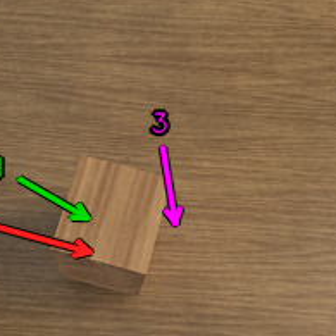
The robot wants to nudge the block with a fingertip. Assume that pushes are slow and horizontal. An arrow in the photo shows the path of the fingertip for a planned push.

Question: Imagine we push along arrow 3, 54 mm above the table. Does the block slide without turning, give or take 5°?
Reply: No.
